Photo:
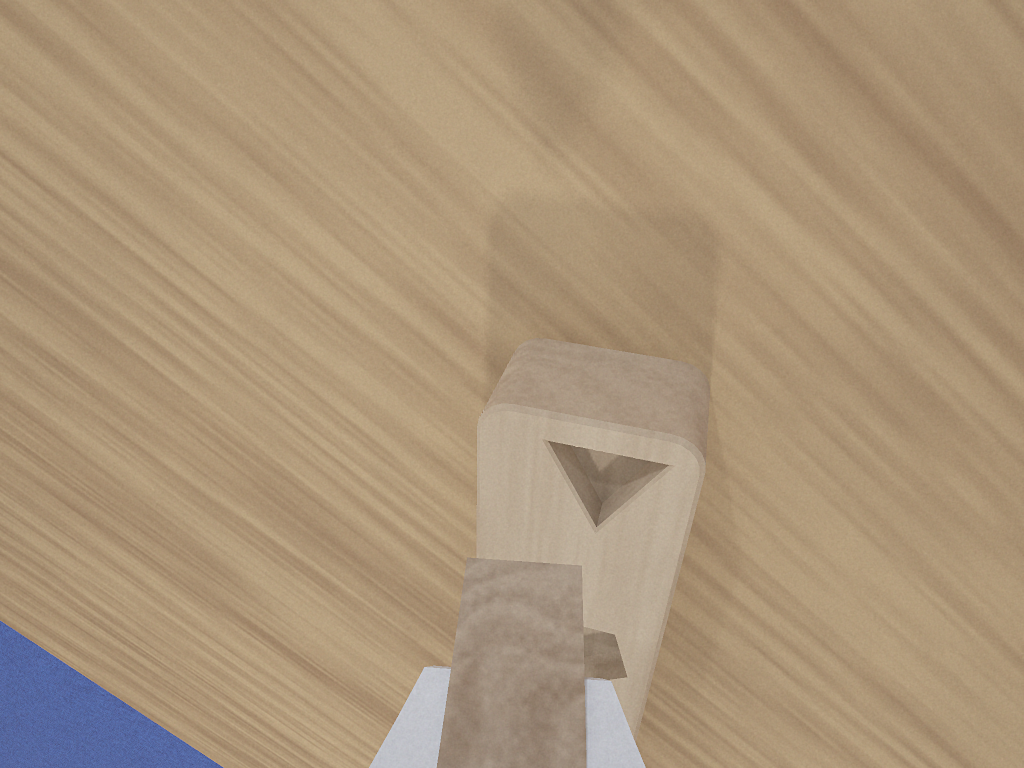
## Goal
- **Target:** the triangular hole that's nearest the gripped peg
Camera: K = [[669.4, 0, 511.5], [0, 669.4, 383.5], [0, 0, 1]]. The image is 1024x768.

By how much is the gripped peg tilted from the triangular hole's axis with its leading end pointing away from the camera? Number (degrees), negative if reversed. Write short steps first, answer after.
If it were straight, the gripped peg would be seen about 52° from end-on
It's seen about 54° from end-on
Its rear end leans 54 - 52 = 2° further from the camera, so its leading end points nearer to the camera
Answer: -2
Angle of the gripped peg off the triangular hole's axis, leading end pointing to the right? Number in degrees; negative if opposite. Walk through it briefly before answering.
Leading end at [523, 581]
20 mm back along its center line: [515, 709]
If it were straight, that would be at [484, 699]
The difference has a component of 32.9 px to the right
At about 7.66 px/mm, that's 32.9 / 7.66 = 4.3 mm
Its rear end leans asin(4.3 / 20) = 12° that way, so its leading end points to the left
Answer: -12
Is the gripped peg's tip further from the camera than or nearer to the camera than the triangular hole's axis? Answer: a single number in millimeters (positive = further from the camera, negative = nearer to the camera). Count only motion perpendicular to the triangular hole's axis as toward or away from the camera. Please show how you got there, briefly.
Leading end at [523, 581], triangular hole at [603, 481]
Gap along the axis ≈ 24.1 mm
Pushed straight in, it lands at [556, 481]
Its miss has a component of 13.7 px further from the camera
Scale that way ≈ 4.09 px/mm
Offset = 13.7 / 4.09 = 3.3 mm
Answer: 3.3
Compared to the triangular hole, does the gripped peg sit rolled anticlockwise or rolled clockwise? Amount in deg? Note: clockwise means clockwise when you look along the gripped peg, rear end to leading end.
0°
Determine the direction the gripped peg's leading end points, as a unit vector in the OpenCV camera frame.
[0.06, -0.60, 0.79]
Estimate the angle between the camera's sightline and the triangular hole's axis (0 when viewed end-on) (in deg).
42°
